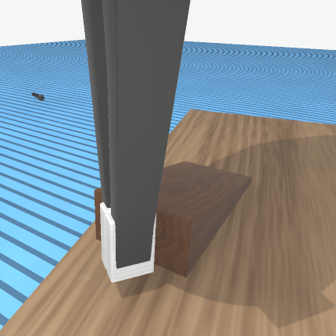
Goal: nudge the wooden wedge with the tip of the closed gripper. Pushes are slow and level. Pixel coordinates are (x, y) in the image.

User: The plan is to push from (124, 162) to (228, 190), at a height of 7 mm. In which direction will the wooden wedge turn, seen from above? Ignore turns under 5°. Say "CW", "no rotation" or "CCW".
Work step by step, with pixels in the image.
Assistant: In the image, it goes mostly right.
The center of mass is at (176, 202).
The push's line passes above the center of mass.
Pushing right, above the center of mass, turns it clockwise.
Answer: CW
